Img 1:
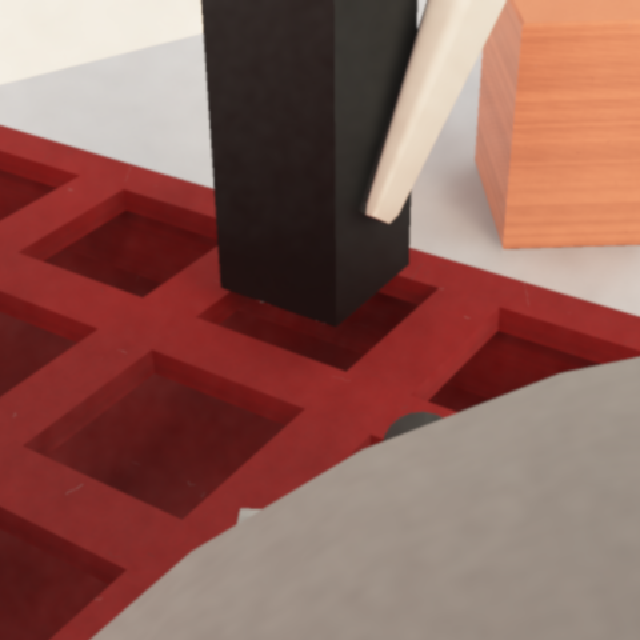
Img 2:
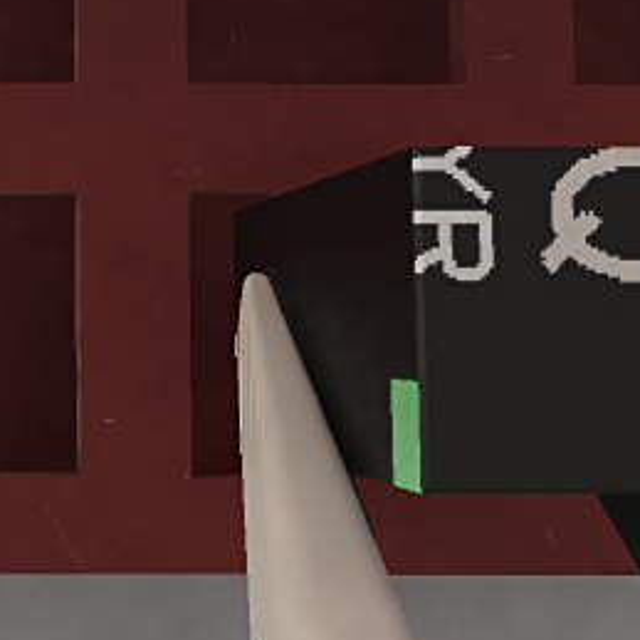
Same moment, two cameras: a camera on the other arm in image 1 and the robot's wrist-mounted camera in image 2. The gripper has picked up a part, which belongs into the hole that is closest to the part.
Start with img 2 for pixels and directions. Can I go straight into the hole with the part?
Yes. It's lined up and straight, so slide it straight in.
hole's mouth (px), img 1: (318, 302)
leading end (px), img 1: (315, 278)
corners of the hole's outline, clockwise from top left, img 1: (195, 317), (295, 242), (439, 287), (346, 371)
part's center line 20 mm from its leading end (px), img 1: (313, 173)
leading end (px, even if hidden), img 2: (345, 323)
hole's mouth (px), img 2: (332, 333)
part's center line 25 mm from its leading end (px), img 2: (423, 322)
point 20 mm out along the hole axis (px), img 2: (388, 335)
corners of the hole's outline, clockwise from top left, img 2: (188, 191), (469, 192), (477, 478), (191, 477)
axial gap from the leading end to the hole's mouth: 5.6 mm
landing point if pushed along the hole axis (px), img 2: (330, 323)
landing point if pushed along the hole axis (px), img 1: (316, 305)
